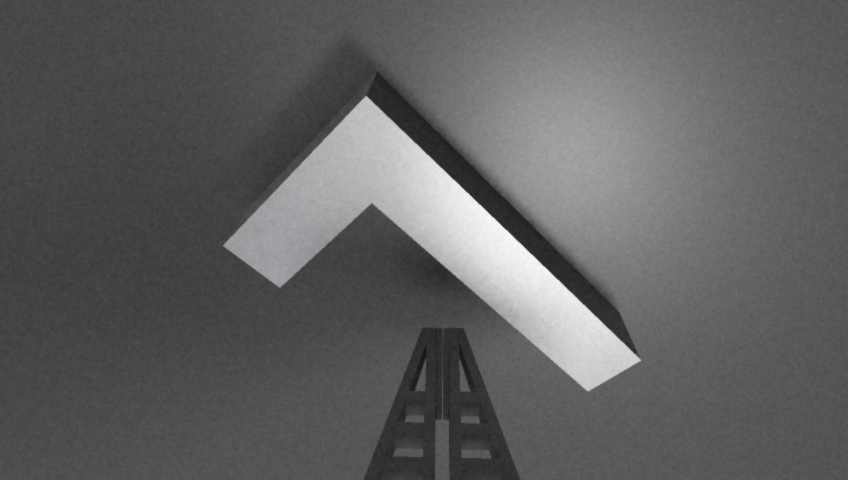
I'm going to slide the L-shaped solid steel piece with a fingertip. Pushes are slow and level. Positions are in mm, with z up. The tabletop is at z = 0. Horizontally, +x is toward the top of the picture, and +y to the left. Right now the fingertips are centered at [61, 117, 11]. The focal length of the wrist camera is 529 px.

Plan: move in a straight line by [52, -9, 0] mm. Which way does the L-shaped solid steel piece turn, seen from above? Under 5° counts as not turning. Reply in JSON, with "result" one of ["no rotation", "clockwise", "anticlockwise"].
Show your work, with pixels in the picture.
The push goes from [442, 333] to [493, 137].
In the picture, it goes mostly up.
The center of mass is at [444, 234].
The push's line passes right of the center of mass.
Pushing up, right of the center of mass, turns it counterclockwise.
Answer: {"result": "anticlockwise"}

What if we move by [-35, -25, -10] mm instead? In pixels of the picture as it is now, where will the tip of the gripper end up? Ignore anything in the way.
[525, 402]
